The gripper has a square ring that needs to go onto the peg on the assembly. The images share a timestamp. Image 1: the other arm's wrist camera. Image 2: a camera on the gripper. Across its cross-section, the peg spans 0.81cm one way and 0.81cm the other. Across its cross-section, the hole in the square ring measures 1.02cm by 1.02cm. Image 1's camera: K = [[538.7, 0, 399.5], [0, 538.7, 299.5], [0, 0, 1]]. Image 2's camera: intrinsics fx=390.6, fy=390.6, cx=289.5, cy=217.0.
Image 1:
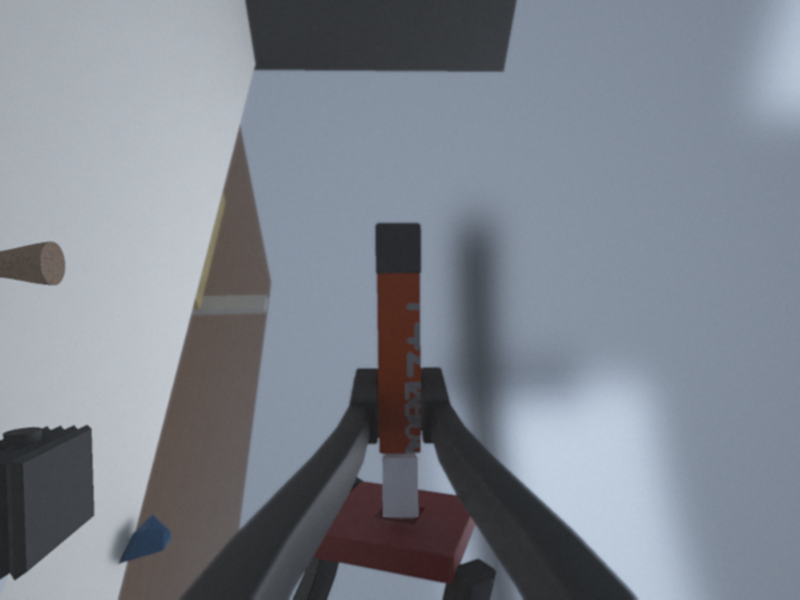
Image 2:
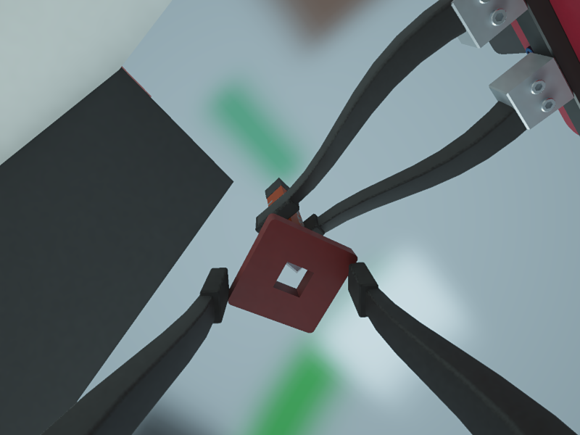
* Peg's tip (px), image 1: [400, 512]
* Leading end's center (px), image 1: [400, 512]
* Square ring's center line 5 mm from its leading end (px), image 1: [399, 532]
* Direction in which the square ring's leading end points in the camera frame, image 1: [0.03, -1.00, -0.03]
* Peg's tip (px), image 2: [297, 261]
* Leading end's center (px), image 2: [290, 271]
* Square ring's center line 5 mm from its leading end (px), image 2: [293, 278]
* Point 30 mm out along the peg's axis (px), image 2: [313, 318]
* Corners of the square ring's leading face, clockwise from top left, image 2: [270, 211], [354, 249], [308, 324], [226, 294]
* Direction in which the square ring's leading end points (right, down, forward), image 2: [-0.16, -0.34, 0.93]
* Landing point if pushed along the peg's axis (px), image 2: [289, 268]
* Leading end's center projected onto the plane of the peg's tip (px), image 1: [400, 504]
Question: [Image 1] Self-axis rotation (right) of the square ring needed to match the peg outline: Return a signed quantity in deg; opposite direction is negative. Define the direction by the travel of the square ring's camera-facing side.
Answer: 18
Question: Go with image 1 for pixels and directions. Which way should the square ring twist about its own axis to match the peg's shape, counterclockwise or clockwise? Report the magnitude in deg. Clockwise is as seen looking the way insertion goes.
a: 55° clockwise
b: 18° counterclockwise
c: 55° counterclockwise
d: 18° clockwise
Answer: d
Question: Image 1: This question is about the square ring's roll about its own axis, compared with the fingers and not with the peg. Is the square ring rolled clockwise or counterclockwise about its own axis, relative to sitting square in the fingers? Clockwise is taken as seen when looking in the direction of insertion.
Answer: Clockwise
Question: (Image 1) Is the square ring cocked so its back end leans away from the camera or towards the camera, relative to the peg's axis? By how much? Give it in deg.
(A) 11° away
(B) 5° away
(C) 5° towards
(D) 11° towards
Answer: C
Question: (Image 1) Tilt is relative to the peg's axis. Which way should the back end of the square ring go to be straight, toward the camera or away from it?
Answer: Away from the camera, by 5°.
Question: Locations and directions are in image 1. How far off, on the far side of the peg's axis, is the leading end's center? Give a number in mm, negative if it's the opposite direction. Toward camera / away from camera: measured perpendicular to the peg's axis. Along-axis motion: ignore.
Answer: 4
